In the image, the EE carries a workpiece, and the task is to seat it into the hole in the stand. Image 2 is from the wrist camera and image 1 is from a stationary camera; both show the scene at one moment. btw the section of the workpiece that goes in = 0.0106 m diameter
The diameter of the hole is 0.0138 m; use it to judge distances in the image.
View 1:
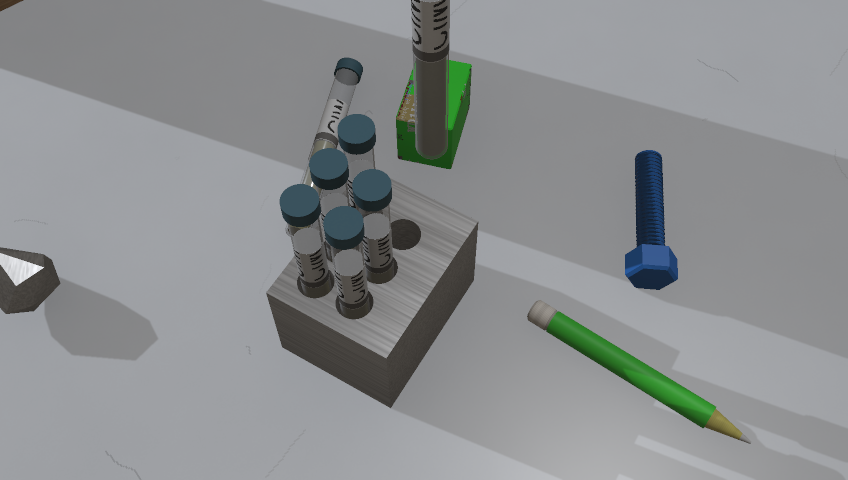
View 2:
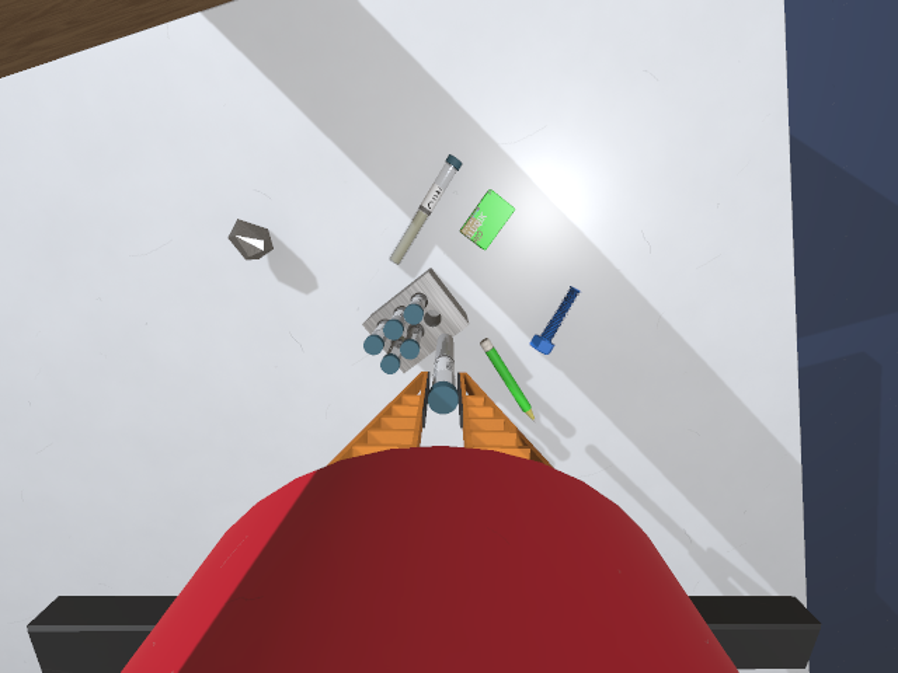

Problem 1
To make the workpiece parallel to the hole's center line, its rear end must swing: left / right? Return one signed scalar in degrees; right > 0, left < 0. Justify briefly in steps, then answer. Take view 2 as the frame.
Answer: Tip at [445, 340]
50 mm back along its center line: [444, 365]
If it were straight, that would be at [445, 365]
The difference has a component of 0.6 px left
At about 1.89 px/mm, that's 0.6 / 1.89 = 0.3 mm
Its rear end leans asin(0.3 / 50) = 0° that way
So: 0
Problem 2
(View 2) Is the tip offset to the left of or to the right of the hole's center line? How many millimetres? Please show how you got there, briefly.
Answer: Tip at [445, 340], hole at [432, 318]
Gap along the axis ≈ 53.6 mm
Pushed straight in, it lands at [445, 323]
Its miss has a component of 12.9 px right
Scale that way ≈ 1.28 px/mm
Offset = 12.9 / 1.28 = 10.1 mm
So: Right, 10.1 mm
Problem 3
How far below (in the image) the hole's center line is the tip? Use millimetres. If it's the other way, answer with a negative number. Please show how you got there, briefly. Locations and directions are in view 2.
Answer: Tip at [445, 340], hole at [432, 318]
Gap along the axis ≈ 53.6 mm
Pushed straight in, it lands at [445, 323]
Its miss has a component of 4.9 px toward the bottom of the picture
Scale that way ≈ 1.25 px/mm
Offset = 4.9 / 1.25 = 3.9 mm
So: 3.9
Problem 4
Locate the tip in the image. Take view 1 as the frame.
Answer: [431, 147]
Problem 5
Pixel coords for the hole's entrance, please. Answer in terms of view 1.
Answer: [402, 234]
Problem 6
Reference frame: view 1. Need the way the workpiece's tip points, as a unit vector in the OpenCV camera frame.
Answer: [0.01, 0.53, 0.85]
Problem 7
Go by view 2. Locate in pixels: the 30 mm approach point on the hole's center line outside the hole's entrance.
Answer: [431, 327]
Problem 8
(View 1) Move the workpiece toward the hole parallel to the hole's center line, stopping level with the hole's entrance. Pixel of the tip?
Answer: [431, 233]
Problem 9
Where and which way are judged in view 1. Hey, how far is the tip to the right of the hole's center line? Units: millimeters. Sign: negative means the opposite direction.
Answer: 10.8
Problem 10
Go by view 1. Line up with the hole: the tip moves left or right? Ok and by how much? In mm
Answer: Left, 10.8 mm
